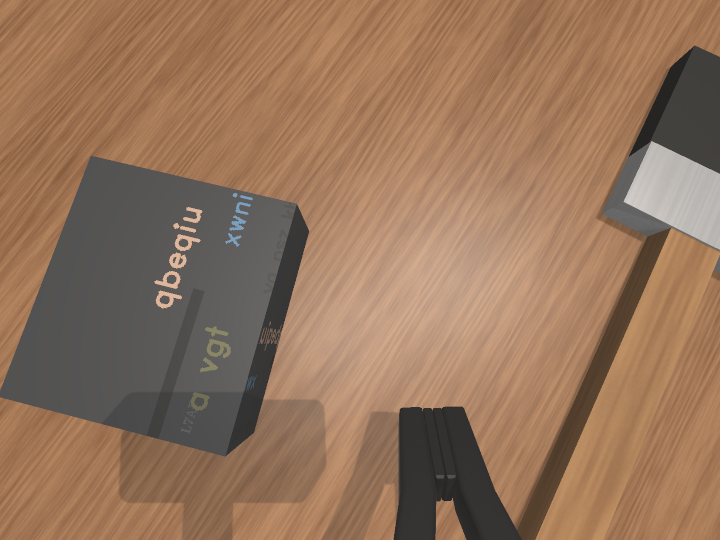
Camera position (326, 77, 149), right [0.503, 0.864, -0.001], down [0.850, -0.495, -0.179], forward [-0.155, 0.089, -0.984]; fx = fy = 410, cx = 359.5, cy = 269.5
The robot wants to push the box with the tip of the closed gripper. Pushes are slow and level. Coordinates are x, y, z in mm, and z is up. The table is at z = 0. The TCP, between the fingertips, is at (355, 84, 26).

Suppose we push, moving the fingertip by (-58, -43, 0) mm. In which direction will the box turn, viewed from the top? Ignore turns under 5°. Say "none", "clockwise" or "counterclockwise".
none

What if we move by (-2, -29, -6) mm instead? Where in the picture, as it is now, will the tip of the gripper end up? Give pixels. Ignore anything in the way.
(338, 461)

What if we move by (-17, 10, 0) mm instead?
(429, 348)

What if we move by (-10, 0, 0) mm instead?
(412, 388)

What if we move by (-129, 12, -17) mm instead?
(270, 85)

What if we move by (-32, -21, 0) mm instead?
(311, 359)

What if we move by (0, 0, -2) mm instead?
(430, 417)
